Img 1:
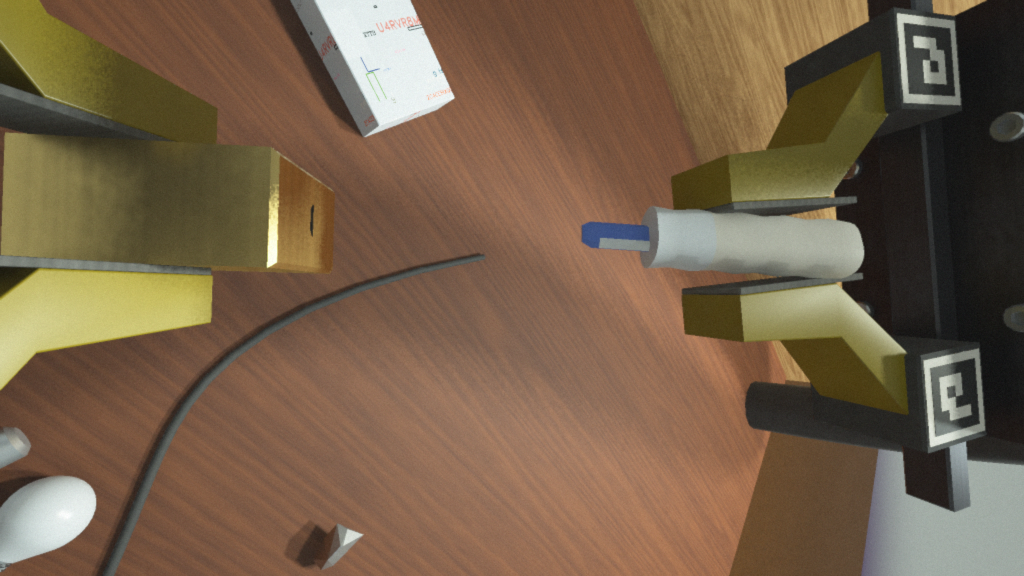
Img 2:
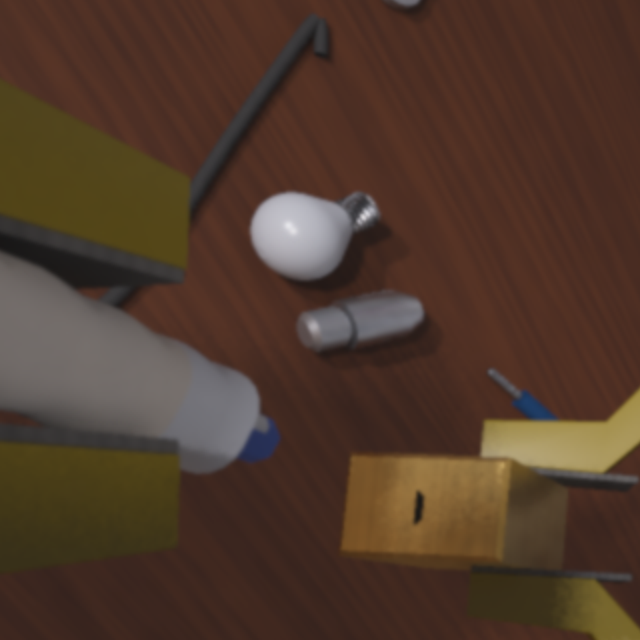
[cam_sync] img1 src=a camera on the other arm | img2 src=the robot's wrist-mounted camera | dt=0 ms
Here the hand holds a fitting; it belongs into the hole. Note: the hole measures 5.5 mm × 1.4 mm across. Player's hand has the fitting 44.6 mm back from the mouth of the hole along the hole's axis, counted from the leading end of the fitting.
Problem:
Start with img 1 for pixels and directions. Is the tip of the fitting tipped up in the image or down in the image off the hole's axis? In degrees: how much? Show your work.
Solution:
Tip at (581, 232)
30 mm back along its center line: (759, 245)
If it were straight, that would be at (754, 239)
The difference has a component of 5.0 px down in the image
At about 5.97 px/mm, that's 5.0 / 5.97 = 0.8 mm
Its back end leans asin(0.8 / 30) = 2° that way, so its tip points up in the image
Answer: up, 2 degrees
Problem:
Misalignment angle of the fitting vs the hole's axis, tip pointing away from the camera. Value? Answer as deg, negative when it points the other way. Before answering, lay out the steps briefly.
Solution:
If it were straight, the fitting would be seen about 104° from end-on
It's seen about 101° from end-on
Its back end leans 104 - 101 = 3° toward the camera, so its tip points away from the camera
Answer: 3
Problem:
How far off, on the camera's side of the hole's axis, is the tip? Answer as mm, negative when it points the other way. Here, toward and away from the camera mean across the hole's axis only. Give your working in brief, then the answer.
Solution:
Img 1: tip at (581, 232), hole at (311, 220)
Img 2: tip at (273, 446), hole at (419, 507)
Let g be the gap along the axis, d the offset away from img 1's camera, and s the offset downward in img 1
s ≈ 0.3 mm
In img 1 it looks 40.5 mm out along the axis: 0.94 g + 0.33 d = 40.5
In img 2 it looks 15.3 mm out along the axis: 0.43 g + 0.84 d + 0.33 s = 15.3
Solving: g = 44.8 mm, d = -4.8 mm
Answer: 4.8
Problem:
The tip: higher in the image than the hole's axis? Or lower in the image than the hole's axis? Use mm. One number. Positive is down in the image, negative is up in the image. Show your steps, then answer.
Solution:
Tip at (581, 232), hole at (311, 220)
Gap along the axis ≈ 44.6 mm
Pushed straight in, it lands at (301, 221)
Its miss has a component of 1.8 px down in the image
Scale that way ≈ 6.28 px/mm
Offset = 1.8 / 6.28 = 0.3 mm
Answer: 0.3
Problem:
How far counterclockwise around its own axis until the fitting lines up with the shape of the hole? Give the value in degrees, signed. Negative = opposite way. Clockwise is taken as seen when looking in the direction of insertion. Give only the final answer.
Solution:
20
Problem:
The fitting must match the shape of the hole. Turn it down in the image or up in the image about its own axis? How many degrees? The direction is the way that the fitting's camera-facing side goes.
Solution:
down, 20 degrees
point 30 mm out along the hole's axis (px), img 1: (492, 227)
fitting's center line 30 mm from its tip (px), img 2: (36, 348)
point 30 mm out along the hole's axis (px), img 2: (310, 476)
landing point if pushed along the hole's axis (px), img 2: (447, 503)
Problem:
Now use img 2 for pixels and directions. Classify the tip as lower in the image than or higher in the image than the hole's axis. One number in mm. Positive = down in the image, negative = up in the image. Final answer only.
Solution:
-1.9
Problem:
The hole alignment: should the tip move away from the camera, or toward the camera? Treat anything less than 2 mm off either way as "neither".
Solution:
away
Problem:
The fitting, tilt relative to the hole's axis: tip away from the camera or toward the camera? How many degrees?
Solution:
away, 2 degrees
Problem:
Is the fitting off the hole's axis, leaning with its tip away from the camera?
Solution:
yes
